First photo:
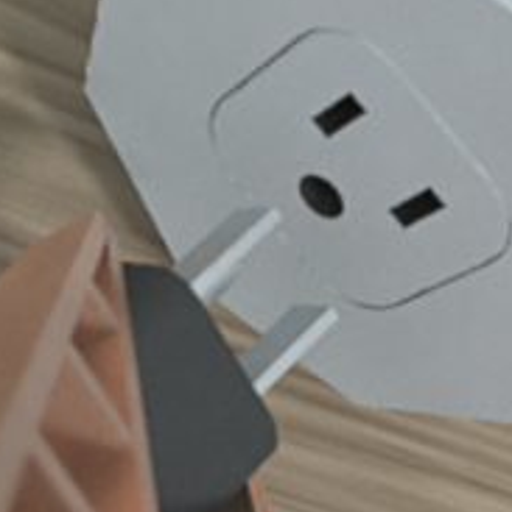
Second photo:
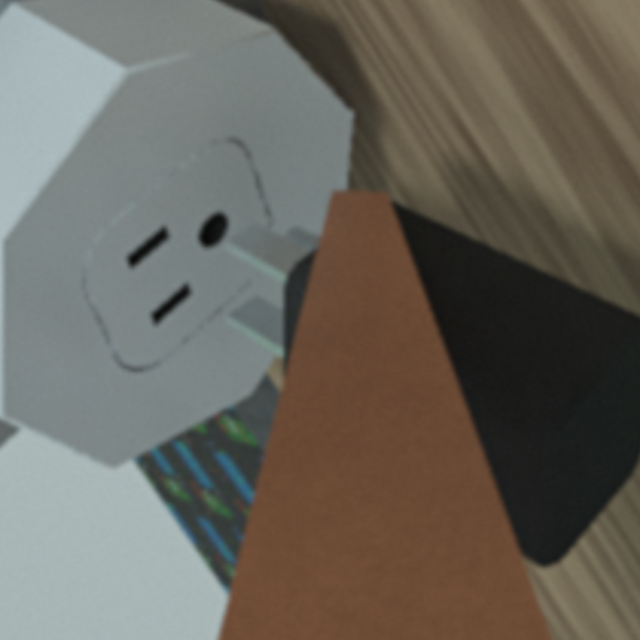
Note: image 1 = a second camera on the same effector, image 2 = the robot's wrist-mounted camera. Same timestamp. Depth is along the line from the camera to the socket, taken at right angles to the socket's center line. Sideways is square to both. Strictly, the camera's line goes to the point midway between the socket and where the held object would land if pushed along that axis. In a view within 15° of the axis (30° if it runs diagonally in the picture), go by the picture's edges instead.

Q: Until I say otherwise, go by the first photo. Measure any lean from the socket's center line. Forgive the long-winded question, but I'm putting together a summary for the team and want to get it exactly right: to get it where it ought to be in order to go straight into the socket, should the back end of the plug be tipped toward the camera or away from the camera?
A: Toward
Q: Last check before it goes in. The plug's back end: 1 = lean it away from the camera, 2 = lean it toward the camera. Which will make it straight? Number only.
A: 2
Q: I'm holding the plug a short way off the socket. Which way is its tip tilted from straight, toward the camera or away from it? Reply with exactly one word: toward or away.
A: toward
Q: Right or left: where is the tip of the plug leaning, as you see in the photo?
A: right
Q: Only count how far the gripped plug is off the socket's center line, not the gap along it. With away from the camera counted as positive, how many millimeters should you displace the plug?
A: -7 mm
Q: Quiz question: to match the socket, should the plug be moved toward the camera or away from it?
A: Toward it
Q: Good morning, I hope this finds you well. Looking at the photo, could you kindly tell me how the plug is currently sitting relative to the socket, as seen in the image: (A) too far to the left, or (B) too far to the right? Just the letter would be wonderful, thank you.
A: A
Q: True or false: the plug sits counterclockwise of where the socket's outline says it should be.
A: False.
